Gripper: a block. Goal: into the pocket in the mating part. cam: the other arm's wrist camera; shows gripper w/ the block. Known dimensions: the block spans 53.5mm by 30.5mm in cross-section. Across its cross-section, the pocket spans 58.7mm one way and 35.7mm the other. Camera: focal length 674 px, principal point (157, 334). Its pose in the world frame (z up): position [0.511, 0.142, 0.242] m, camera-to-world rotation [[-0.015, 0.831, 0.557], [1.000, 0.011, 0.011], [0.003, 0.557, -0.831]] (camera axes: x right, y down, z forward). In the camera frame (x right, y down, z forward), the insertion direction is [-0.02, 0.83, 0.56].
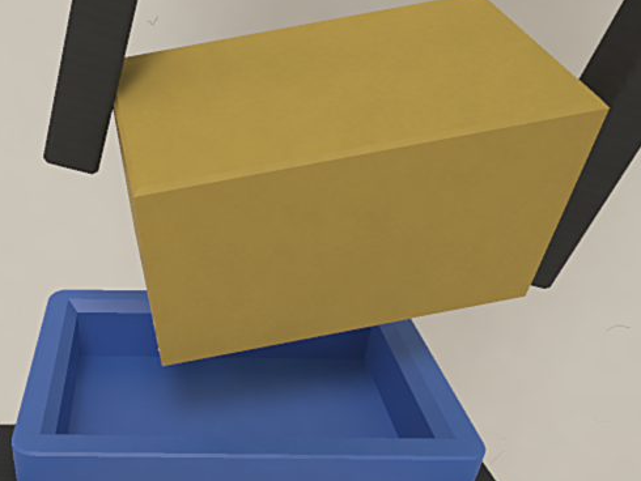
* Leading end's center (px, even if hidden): (312, 262)
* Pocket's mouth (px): (235, 359)
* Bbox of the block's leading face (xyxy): [138, 178, 518, 364]
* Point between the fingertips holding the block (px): (304, 217)
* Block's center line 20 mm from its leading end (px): (321, 157)
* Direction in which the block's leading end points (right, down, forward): [0.11, 0.64, 0.76]
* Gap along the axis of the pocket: 19 mm
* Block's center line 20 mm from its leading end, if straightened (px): (332, 138)
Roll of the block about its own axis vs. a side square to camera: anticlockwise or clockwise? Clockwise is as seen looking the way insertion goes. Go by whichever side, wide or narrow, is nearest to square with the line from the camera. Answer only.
Anticlockwise
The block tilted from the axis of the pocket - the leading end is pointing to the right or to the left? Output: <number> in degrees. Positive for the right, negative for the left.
+3.7
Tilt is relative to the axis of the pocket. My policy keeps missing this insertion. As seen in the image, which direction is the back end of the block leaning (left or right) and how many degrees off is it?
Left, 3.7 degrees
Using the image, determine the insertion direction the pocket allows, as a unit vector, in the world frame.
[1.00, 0.00, 0.00]
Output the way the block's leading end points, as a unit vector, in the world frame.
[0.95, 0.12, -0.27]
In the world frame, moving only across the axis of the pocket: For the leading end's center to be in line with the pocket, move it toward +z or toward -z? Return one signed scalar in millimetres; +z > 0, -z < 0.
0
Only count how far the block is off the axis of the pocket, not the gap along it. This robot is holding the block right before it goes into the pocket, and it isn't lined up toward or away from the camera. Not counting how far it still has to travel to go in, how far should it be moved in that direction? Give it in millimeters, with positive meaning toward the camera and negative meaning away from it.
+3 mm
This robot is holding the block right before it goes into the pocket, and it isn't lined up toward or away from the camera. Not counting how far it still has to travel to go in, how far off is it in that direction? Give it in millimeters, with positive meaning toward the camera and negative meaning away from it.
-3 mm
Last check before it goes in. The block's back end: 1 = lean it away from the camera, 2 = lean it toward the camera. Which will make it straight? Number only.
1
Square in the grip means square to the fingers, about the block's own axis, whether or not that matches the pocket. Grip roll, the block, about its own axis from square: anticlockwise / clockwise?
Anticlockwise
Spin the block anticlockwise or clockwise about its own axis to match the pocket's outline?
Clockwise
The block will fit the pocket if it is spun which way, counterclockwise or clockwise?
clockwise
